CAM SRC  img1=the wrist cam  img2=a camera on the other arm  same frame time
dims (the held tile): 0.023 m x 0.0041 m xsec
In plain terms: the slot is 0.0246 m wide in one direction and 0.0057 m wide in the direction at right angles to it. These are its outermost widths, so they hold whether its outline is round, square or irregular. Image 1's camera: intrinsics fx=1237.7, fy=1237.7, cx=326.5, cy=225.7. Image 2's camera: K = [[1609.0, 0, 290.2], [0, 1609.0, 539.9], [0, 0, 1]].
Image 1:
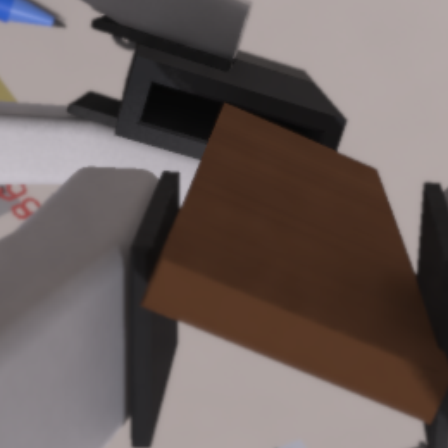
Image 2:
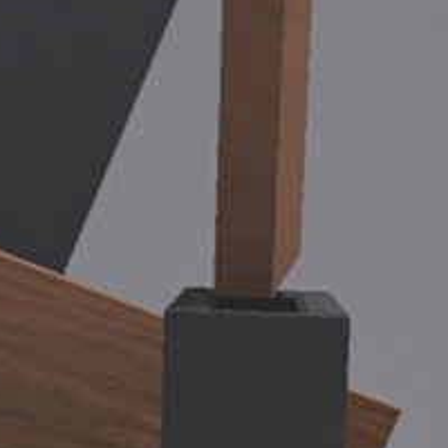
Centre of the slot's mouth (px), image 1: [232, 127]
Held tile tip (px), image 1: [295, 149]
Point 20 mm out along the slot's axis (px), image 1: [241, 155]
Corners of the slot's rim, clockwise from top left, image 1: [151, 81], [322, 133], [309, 171], [139, 121]
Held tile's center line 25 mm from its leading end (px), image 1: [296, 183]
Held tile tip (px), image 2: [260, 275]
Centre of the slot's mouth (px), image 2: [257, 300]
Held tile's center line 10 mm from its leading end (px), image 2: [266, 138]
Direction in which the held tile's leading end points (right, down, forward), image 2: [-0.04, 0.95, 0.30]
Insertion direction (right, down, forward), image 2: [-0.04, 0.98, 0.20]
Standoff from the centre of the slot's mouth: 1.3 mm
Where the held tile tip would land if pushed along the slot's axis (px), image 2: [260, 293]
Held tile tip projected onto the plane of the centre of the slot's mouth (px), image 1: [294, 147]
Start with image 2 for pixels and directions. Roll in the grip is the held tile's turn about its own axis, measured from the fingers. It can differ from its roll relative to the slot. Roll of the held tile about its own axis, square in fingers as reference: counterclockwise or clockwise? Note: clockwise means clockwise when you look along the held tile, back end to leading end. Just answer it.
Clockwise
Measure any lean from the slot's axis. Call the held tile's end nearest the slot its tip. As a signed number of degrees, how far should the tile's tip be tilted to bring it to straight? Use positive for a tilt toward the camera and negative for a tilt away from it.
+6°
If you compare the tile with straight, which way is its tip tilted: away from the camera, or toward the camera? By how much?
Away from the camera, 6 degrees
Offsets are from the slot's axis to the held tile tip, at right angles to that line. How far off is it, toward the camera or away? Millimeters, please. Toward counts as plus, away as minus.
-9.2 mm
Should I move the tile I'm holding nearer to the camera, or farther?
I should move it nearer.
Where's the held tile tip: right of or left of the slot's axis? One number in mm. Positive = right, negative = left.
0.1
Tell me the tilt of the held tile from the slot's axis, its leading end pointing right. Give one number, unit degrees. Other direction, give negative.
0
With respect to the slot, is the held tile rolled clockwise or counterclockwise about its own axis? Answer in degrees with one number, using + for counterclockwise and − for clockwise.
-6
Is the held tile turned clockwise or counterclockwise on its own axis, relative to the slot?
Clockwise
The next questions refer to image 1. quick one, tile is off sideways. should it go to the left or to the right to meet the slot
to the left
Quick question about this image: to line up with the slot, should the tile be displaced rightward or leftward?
It should be displaced leftward.
